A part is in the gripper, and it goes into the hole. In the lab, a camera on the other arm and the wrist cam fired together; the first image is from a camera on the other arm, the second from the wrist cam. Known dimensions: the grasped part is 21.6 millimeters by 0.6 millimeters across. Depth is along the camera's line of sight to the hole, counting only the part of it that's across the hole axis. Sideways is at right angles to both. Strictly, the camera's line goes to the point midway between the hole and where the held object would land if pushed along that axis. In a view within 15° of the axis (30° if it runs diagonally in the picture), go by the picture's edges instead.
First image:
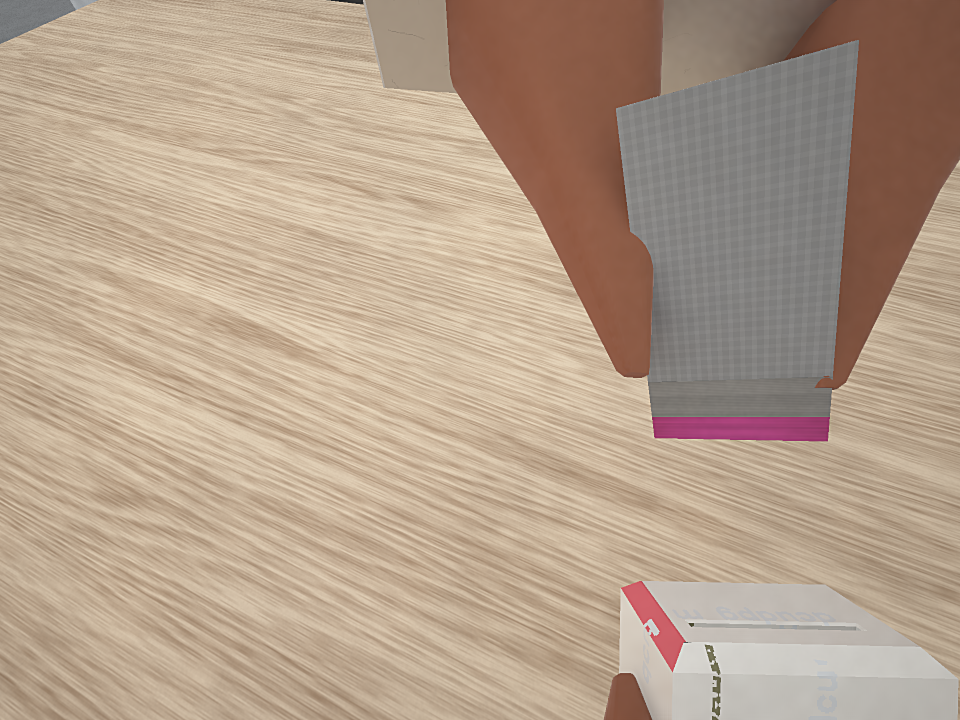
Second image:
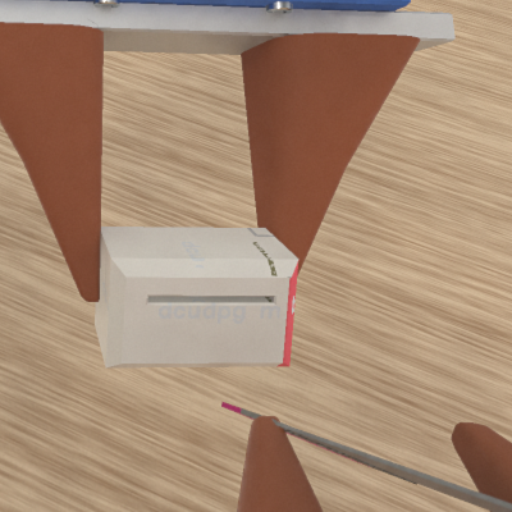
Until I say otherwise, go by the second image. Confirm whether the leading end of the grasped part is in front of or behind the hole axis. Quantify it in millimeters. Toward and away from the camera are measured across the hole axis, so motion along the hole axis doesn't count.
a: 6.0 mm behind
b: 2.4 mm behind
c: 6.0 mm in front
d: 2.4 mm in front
a
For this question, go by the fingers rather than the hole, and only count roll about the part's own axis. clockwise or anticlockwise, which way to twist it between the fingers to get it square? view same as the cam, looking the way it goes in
anticlockwise
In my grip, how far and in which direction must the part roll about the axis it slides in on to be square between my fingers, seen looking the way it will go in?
19° counterclockwise
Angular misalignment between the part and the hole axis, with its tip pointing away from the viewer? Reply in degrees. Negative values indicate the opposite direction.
13
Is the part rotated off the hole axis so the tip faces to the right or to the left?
left
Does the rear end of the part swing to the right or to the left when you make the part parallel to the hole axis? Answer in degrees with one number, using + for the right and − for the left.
-27
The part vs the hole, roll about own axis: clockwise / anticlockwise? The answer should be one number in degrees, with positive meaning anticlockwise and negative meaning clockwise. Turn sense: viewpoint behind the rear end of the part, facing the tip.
-24
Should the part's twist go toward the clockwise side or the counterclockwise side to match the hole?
counterclockwise
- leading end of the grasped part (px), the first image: [734, 438]
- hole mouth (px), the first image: [774, 624]
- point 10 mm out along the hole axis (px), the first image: [776, 548]
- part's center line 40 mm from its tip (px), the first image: [726, 139]
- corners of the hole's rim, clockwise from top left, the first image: [688, 620], [855, 624], [863, 629], [692, 625]
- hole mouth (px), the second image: [212, 300]
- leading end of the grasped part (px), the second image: [288, 431]
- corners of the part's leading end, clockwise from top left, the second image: [224, 402], [350, 454], [350, 459], [223, 407]
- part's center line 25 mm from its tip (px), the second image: [470, 497]
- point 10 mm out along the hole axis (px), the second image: [234, 334]
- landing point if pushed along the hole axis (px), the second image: [224, 330]
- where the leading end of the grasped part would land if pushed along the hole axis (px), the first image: [731, 602]
